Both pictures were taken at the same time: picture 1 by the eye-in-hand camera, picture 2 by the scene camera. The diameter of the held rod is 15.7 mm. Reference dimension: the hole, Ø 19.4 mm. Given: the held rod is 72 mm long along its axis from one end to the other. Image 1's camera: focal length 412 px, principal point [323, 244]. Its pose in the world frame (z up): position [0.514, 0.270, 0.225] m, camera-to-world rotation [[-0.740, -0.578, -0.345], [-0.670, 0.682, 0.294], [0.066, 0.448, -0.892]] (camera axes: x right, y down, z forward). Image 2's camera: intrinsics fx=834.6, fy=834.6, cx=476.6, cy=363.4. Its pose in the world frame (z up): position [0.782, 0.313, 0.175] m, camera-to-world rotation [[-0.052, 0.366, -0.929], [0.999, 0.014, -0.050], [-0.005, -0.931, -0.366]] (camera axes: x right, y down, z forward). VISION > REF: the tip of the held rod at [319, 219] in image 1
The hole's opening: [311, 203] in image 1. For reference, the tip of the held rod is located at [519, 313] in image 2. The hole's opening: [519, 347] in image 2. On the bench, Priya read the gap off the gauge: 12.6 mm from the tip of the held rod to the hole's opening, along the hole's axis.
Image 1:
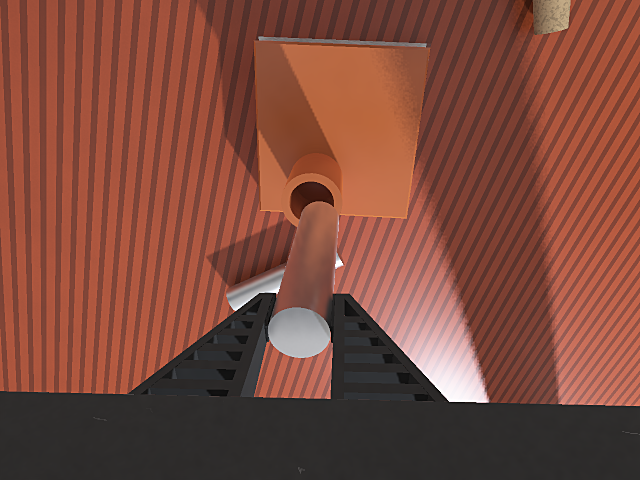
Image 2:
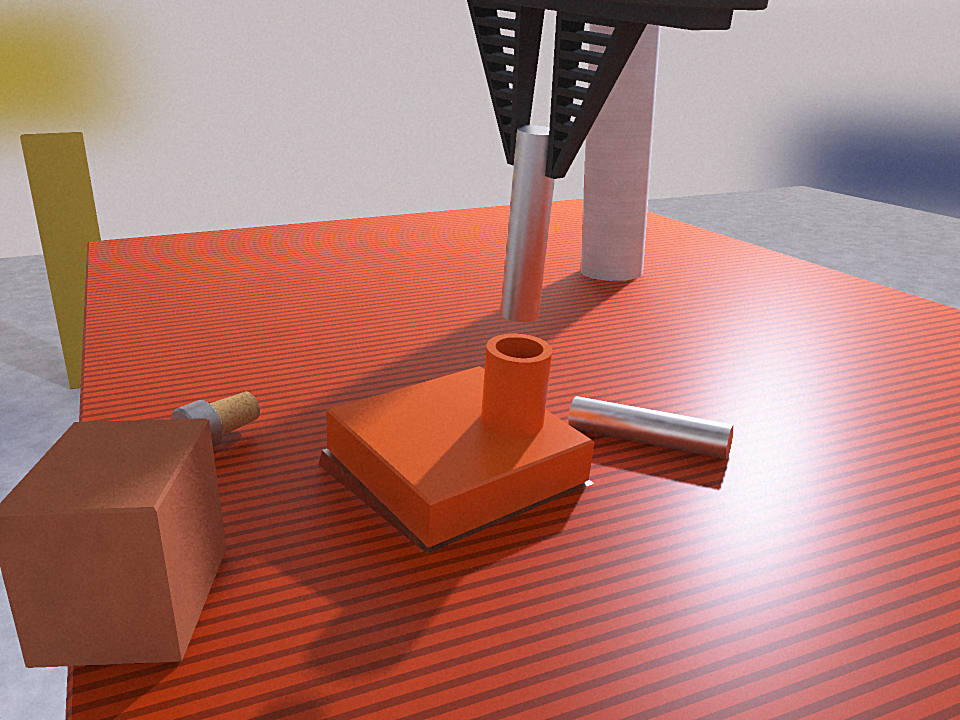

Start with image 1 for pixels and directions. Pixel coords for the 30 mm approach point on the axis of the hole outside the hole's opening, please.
[305, 232]
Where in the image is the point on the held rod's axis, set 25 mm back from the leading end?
[314, 247]
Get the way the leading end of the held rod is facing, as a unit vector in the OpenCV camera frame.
[0.06, -0.44, 0.89]
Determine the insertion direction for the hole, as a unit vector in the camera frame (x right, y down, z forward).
[0.05, -0.44, 0.89]
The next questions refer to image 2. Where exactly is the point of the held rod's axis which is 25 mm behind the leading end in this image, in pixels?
[525, 254]
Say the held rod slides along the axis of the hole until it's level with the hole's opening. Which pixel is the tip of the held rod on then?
[516, 342]
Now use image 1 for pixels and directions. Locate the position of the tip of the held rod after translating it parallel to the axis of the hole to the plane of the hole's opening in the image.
[321, 208]
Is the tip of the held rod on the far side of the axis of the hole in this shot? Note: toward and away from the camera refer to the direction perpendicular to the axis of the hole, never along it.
Yes
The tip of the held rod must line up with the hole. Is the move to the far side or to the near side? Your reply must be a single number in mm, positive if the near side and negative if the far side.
+1.5
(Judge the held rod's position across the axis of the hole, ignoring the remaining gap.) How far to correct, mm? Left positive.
4.5 mm
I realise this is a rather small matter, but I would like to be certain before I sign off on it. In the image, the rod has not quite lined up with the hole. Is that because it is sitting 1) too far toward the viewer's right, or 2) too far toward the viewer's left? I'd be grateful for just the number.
1
